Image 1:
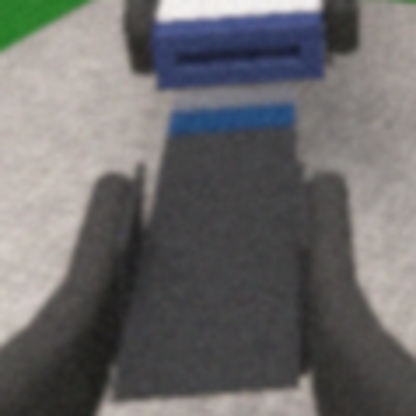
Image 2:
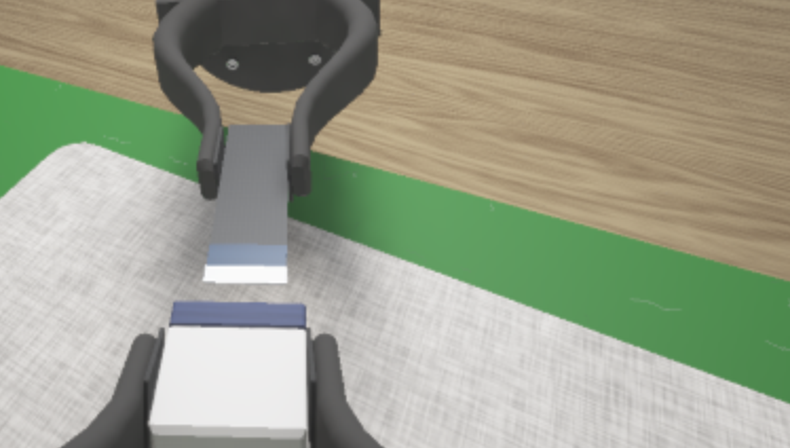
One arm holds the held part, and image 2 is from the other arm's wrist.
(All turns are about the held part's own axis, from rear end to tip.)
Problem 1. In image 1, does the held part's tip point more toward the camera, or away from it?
away
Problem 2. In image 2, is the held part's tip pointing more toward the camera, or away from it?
toward
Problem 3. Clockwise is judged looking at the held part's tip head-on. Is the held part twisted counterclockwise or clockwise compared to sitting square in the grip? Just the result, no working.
clockwise
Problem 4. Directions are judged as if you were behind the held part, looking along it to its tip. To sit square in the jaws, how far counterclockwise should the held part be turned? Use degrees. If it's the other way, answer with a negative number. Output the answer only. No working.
-4
